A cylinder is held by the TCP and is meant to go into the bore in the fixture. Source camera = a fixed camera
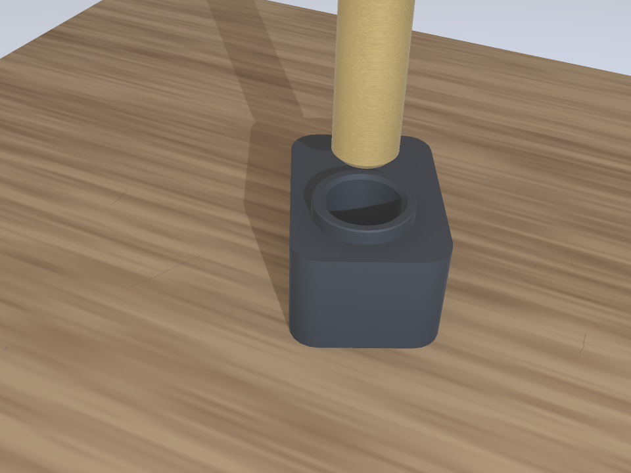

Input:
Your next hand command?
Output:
It's lined up and straight, so guide it straight in.
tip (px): [364, 154]
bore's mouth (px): [364, 198]
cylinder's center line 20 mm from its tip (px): [370, 83]
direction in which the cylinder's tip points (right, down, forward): [-0.03, 0.79, 0.61]
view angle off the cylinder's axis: 58.7°
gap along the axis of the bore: 13.7 mm
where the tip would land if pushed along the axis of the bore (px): [361, 197]
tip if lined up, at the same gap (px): [367, 155]
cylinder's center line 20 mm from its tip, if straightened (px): [370, 84]
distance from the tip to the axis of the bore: 0.7 mm
